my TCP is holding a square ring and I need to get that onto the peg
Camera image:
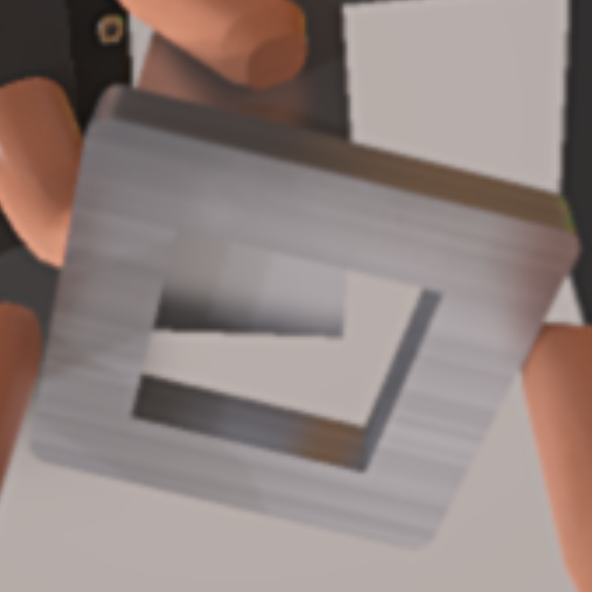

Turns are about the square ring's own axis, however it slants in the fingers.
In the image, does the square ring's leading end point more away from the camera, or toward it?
away
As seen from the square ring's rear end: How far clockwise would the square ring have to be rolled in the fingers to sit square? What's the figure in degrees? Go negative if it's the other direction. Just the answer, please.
-14
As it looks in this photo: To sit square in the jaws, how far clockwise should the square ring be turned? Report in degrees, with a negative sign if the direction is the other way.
-14
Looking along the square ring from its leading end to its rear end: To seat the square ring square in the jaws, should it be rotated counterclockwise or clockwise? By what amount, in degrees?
clockwise, 14°
